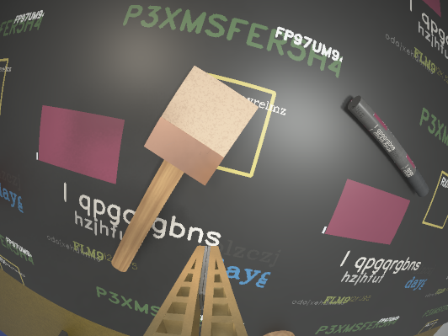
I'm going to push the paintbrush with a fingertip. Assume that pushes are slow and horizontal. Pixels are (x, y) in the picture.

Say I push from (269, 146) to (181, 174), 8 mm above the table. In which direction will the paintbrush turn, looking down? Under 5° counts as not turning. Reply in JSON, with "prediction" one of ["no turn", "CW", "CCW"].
{"prediction": "no turn"}
